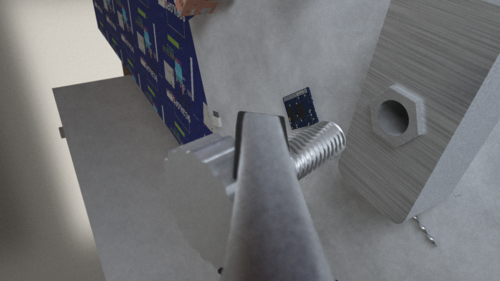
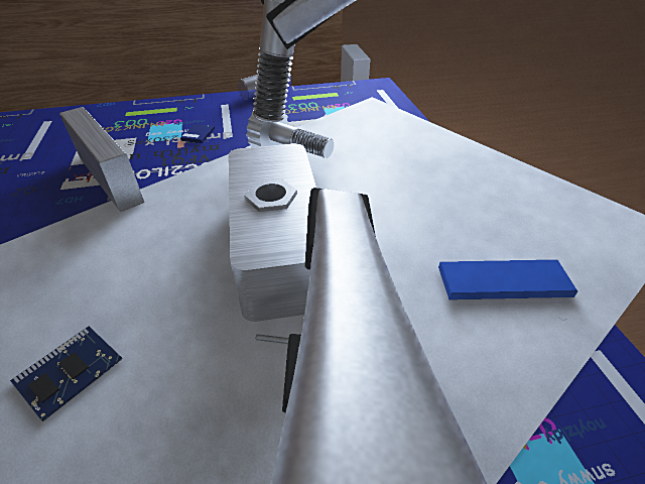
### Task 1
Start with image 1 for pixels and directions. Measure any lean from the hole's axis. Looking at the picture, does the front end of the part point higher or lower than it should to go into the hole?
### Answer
higher

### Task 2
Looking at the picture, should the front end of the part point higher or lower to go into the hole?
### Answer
lower

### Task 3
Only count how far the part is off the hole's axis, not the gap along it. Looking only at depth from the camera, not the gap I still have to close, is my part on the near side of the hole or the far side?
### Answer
It's on the near side.

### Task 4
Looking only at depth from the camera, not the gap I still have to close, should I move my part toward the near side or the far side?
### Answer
Toward the far side.

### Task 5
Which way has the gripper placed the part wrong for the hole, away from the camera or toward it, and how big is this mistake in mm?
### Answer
Toward the camera, 4.7 mm.

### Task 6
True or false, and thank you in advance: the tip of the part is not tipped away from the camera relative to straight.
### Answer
False

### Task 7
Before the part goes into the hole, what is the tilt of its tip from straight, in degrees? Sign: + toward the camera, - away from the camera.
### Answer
-11.3°

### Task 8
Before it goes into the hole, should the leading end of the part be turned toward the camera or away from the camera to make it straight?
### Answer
toward
